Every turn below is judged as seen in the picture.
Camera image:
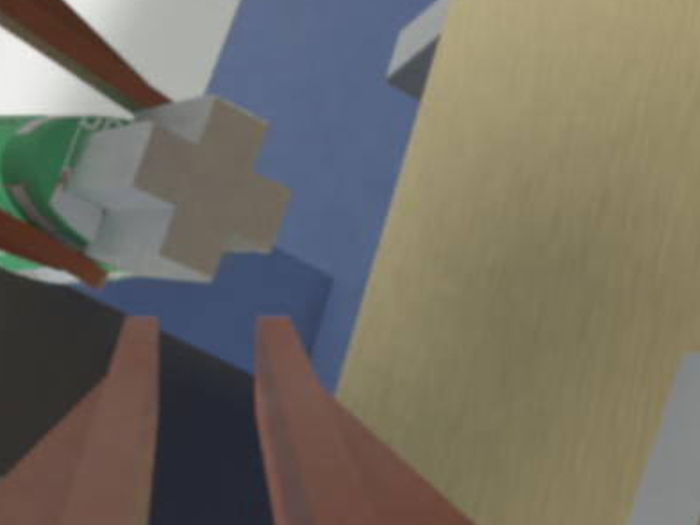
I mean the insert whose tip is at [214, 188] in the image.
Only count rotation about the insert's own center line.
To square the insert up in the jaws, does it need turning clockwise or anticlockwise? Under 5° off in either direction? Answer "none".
Clockwise
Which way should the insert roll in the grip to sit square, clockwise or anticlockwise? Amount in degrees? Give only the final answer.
7° clockwise
